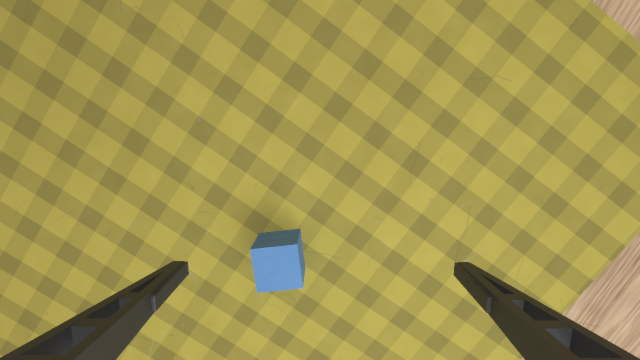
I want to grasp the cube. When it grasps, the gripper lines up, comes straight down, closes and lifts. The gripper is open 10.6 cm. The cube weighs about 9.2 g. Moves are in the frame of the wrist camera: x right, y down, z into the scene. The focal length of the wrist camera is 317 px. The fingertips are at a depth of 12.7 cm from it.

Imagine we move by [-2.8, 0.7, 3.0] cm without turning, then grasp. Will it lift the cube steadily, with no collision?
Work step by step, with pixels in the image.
Open fingertips: [156, 264] and [371, 265]
Their height above the table: 1.2 cm
Way in: clear.
The fingers overlap it by 1.0 cm from their tips.
Width at the pads: 2.1 cm
Once gripped, the pads press on it head-on.
Weight: about 9.2 g
Center of mass: [279, 259], 0.3 cm horizontally from the middle of where it's gripped
The pads can hold that.
Answer: Yes.
